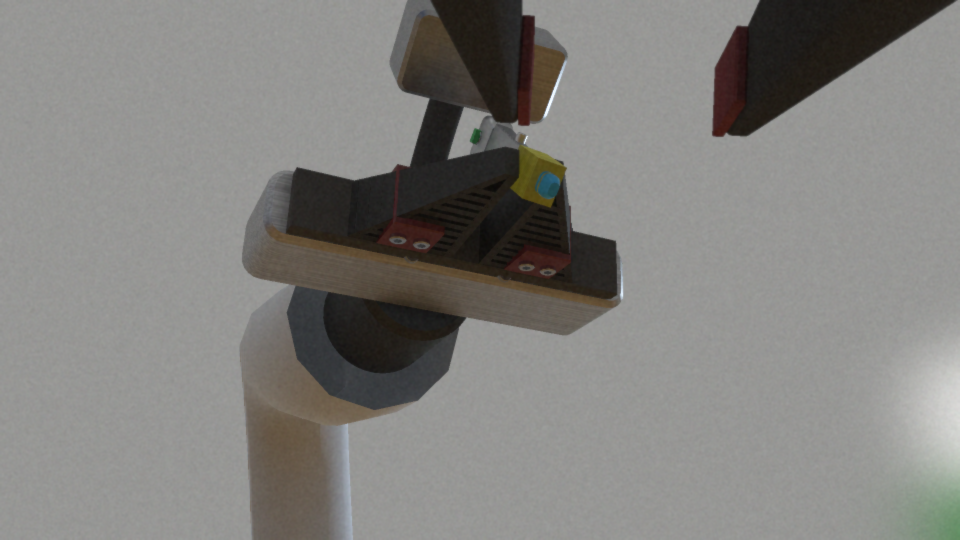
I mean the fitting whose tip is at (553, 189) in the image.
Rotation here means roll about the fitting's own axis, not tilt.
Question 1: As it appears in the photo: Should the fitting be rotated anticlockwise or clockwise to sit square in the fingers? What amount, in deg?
anticlockwise, 4.5°
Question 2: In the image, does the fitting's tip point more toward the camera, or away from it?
toward
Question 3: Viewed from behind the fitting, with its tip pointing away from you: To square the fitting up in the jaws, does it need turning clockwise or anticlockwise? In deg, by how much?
clockwise, 4.5°
